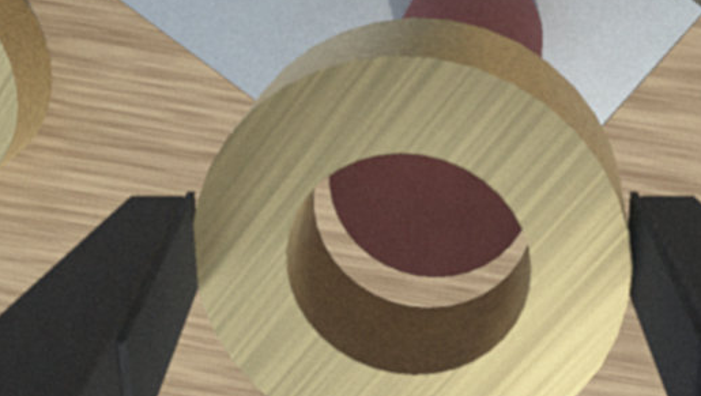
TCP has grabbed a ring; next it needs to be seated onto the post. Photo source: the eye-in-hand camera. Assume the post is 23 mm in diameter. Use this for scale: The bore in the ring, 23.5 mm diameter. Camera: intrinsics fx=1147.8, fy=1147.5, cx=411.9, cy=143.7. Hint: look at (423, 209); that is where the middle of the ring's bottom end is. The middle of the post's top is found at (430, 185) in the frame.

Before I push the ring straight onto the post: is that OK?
Yes. It's lined up and straight, so slide it straight on.
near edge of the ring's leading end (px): (475, 25)
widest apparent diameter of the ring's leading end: 393 px
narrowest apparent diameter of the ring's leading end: 357 px
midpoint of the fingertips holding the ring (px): (412, 236)
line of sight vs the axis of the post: 23°
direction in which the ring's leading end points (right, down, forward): [0.12, -0.35, 0.93]
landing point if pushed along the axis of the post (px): (429, 185)
